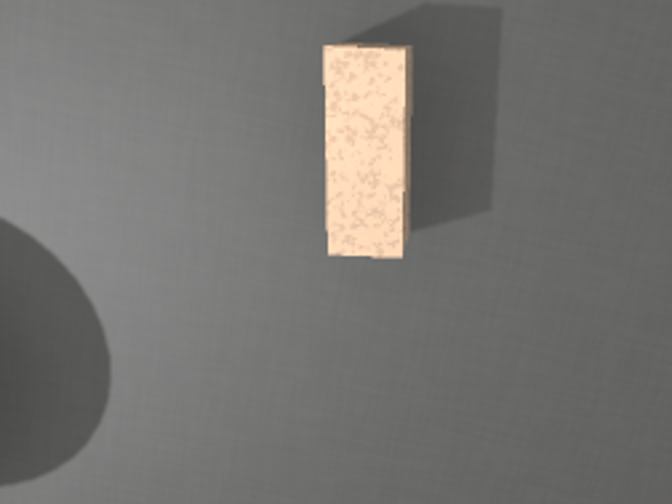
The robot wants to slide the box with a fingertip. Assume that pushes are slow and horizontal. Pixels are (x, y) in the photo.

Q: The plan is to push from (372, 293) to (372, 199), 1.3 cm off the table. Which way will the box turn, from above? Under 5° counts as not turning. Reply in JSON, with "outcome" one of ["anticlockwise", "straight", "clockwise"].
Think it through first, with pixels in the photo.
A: In the photo, it goes mostly up.
The center of mass is at (370, 148).
The push's line passes through the center of mass.
Pushing up, through the center of mass, slides it with almost no turn.
Answer: {"outcome": "straight"}
